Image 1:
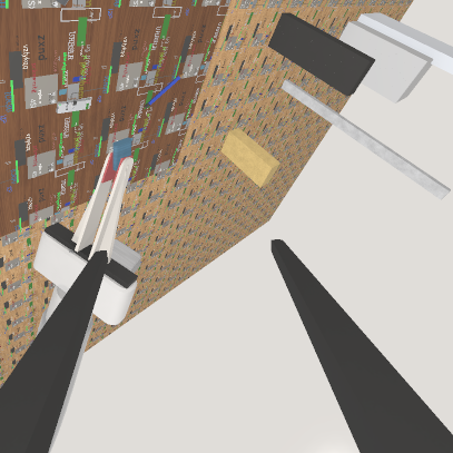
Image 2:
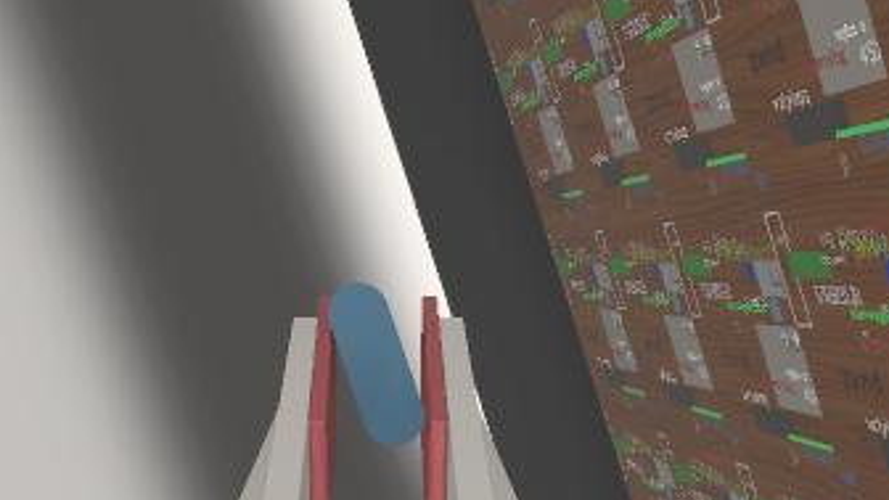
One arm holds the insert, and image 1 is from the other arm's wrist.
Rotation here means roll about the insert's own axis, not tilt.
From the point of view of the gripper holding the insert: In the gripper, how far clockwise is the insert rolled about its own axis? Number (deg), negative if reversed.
-19.0
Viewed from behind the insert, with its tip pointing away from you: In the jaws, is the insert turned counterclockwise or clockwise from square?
counterclockwise
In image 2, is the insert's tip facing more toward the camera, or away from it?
away
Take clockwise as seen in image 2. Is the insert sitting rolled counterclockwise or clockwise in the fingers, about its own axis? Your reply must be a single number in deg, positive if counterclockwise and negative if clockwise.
19.0
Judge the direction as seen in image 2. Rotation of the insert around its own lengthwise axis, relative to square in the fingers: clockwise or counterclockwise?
counterclockwise
